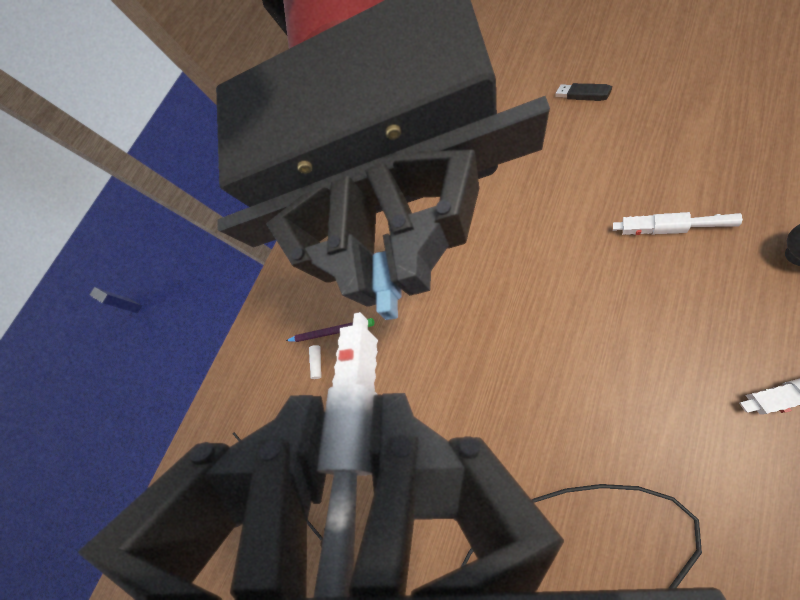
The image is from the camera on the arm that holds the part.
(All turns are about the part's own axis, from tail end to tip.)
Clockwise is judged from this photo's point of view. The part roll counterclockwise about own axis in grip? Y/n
Yes

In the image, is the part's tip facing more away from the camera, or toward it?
Away
